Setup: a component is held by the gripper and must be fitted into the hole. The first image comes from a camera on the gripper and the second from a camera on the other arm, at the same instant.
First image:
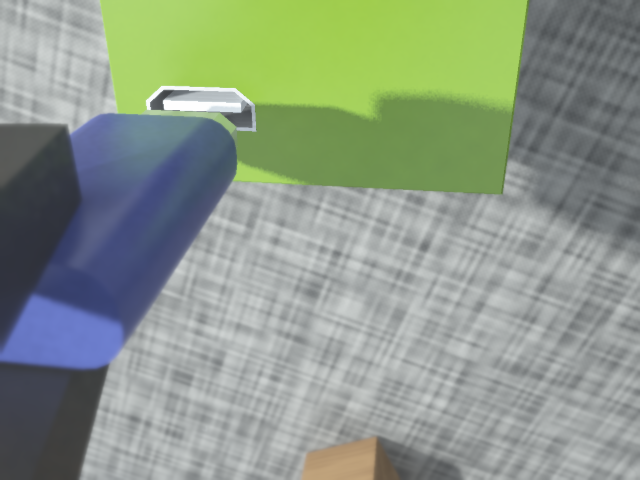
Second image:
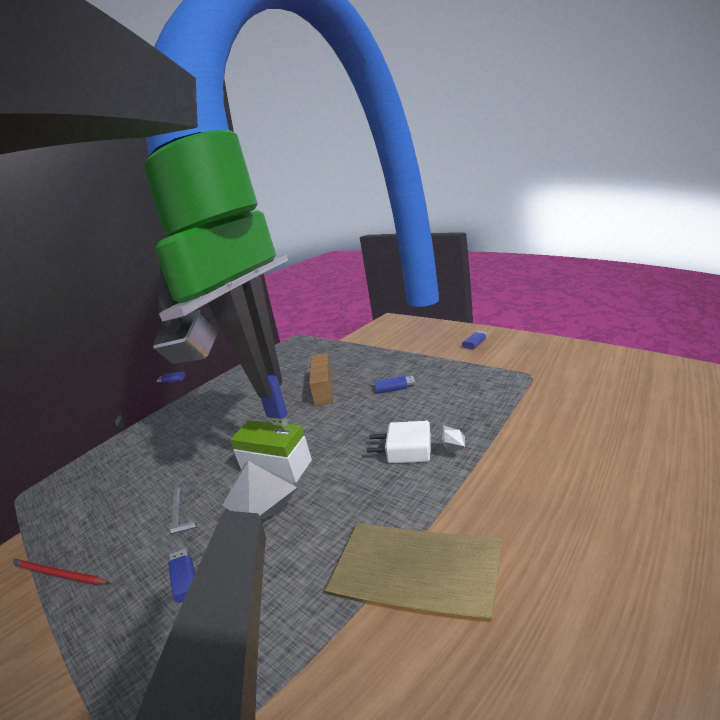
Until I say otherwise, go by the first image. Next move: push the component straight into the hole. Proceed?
Yes. It's lined up and straight, so slide it straight in.

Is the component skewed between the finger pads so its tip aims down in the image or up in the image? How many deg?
down, 2 degrees

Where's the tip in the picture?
(185, 127)

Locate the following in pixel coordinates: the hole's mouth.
(200, 108)

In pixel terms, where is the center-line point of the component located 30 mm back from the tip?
(83, 231)

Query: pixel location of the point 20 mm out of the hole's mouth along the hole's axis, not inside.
(152, 164)

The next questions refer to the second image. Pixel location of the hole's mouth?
(282, 431)

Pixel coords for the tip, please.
(279, 424)

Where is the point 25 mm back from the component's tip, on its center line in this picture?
(271, 398)

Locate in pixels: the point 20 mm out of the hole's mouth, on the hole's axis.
(276, 411)

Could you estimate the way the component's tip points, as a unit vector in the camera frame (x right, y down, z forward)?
[0.16, 0.88, 0.45]

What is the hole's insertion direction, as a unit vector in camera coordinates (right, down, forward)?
[0.16, 0.89, 0.42]

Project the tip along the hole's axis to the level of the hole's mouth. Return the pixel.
(282, 431)

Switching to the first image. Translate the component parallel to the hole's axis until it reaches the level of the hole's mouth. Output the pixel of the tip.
(201, 108)
